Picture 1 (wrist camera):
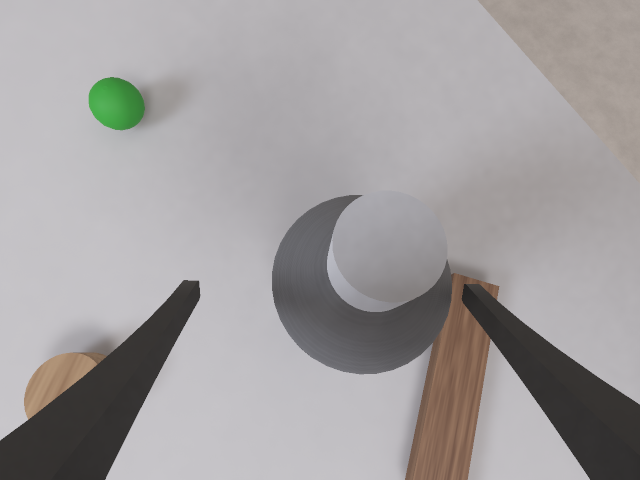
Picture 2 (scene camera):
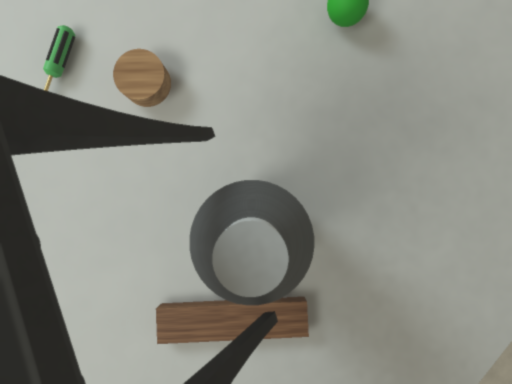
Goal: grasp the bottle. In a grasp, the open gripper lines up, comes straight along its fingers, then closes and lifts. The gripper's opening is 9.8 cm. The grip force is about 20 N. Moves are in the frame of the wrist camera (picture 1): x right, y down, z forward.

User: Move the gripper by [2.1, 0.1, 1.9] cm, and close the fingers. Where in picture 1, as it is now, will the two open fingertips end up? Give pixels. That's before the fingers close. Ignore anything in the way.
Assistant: [265, 283] and [495, 286]

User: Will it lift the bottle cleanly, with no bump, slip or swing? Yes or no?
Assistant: Yes

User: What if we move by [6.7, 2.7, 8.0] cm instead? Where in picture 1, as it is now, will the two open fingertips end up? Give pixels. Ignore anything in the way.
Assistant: [359, 317] and [526, 319]

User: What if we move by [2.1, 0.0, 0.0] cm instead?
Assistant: [257, 287] and [519, 290]

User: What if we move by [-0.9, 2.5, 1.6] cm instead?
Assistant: [190, 344] and [427, 346]

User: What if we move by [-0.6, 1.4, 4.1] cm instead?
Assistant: [213, 306] and [417, 308]

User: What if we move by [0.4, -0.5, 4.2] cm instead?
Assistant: [235, 267] and [438, 270]

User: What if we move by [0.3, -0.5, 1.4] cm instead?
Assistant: [218, 272] and [457, 275]

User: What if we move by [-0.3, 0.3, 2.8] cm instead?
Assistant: [212, 287] and [432, 289]
